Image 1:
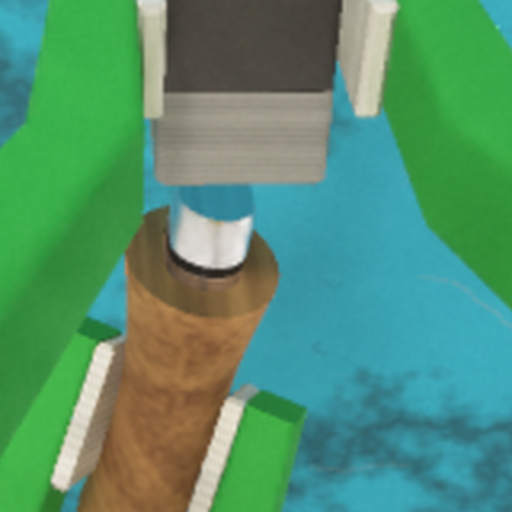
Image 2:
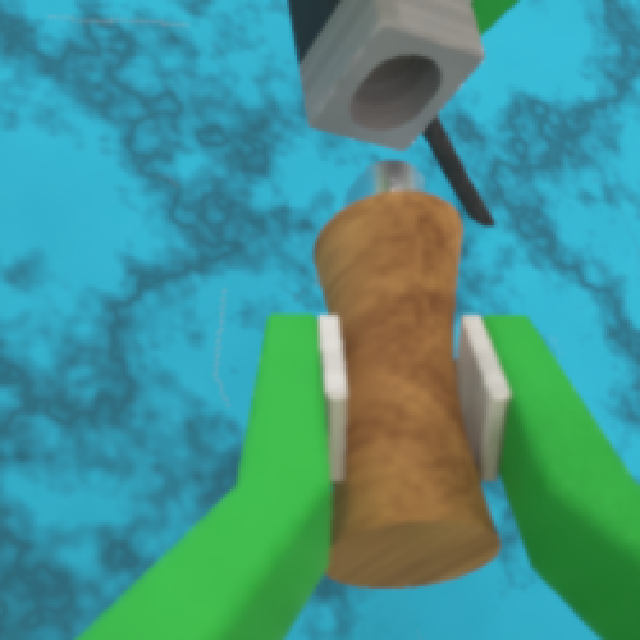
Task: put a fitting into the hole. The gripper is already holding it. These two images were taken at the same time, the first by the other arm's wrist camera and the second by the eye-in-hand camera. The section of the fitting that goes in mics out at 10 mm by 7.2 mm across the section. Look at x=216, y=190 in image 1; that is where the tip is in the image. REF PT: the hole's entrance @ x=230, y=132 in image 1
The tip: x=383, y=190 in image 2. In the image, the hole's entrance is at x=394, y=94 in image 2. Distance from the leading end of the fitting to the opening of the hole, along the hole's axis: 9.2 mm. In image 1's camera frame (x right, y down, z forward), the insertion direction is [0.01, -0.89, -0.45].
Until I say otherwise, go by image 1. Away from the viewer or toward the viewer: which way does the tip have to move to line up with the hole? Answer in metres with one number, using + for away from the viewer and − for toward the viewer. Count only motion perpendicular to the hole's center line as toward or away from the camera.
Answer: -0.005
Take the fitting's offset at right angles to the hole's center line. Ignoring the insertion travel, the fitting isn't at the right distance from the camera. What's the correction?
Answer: Bring it closer to the camera.
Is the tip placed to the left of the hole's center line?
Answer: yes
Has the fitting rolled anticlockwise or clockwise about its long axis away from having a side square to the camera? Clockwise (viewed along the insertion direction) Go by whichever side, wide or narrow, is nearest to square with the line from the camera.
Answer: clockwise
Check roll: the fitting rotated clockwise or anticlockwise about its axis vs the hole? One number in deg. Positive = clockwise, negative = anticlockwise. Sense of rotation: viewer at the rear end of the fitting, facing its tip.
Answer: 0
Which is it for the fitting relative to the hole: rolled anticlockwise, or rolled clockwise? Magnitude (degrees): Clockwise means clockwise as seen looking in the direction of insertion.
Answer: 0°
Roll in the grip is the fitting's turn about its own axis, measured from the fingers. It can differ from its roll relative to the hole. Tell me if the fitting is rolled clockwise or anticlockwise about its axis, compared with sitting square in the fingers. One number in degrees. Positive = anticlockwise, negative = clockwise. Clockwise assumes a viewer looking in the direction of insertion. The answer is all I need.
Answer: -26
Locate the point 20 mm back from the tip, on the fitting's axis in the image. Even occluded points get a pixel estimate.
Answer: x=179, y=361
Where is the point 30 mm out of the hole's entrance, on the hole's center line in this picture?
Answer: x=214, y=402
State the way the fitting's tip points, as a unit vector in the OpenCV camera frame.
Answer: [0.15, -0.89, -0.43]
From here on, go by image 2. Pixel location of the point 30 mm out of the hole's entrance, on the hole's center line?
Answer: x=449, y=339
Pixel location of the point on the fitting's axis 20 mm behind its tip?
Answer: x=394, y=348
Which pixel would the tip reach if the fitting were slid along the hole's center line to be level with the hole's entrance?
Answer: x=369, y=123
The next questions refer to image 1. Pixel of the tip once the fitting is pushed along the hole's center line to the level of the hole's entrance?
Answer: x=220, y=103
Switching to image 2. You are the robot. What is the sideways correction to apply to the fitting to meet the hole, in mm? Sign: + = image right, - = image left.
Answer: +3 mm
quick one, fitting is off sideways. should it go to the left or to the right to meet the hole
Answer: to the right
